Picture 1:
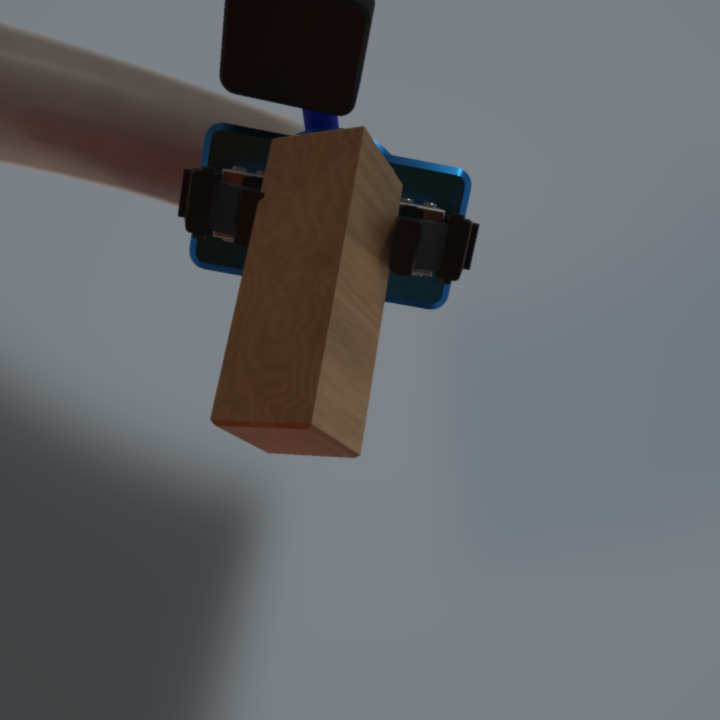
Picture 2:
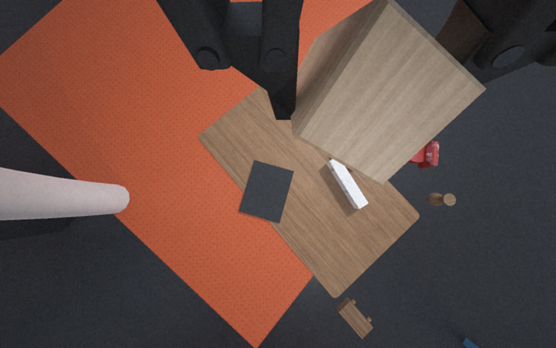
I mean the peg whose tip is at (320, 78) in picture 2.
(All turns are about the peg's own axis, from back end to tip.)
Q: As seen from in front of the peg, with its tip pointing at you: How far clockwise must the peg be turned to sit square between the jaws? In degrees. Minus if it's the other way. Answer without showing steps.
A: 31

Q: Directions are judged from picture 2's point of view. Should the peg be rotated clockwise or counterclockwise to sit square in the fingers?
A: Counterclockwise
